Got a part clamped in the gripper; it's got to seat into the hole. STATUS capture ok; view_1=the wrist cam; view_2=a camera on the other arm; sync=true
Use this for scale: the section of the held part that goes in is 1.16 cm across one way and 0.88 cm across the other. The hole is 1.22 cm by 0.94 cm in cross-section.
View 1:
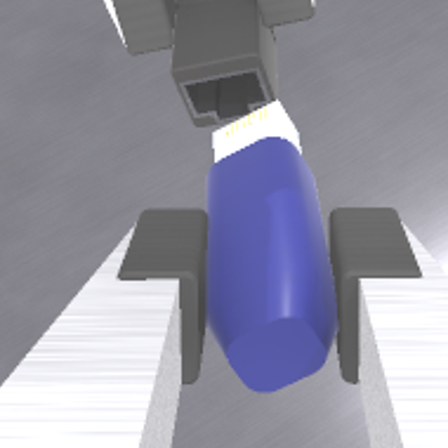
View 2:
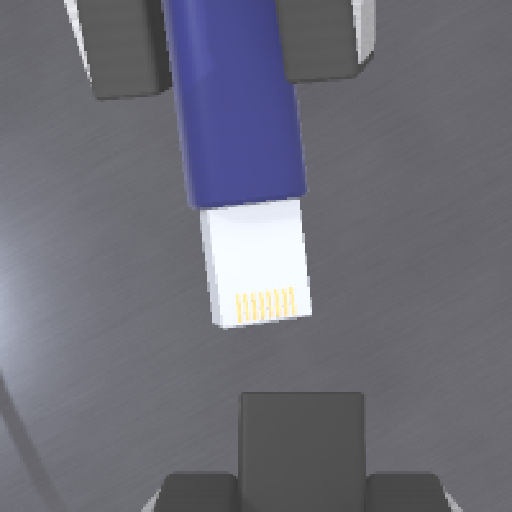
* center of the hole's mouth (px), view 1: (225, 93)
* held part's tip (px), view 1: (255, 131)
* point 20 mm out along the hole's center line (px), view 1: (224, 185)
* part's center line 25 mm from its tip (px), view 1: (263, 217)
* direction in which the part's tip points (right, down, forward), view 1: [-0.04, -0.42, 0.91]
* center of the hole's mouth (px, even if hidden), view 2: (301, 397)
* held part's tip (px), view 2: (262, 320)
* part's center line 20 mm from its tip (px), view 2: (243, 163)
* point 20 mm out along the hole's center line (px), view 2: (301, 243)
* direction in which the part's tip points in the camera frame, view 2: [0.12, 0.99, 0.11]
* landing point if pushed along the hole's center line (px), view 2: (261, 397)
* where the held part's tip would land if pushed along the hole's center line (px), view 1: (255, 87)

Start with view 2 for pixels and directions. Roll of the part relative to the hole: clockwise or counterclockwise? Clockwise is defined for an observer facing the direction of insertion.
counterclockwise

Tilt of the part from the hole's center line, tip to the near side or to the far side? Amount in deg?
17 deg to the far side

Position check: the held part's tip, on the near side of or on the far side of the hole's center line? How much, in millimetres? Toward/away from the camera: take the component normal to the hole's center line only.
0.2 mm to the far side

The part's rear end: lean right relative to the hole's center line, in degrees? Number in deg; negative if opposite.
-7

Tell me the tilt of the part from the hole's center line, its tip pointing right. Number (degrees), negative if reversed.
7

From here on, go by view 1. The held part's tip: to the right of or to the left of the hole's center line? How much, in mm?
4.9 mm right
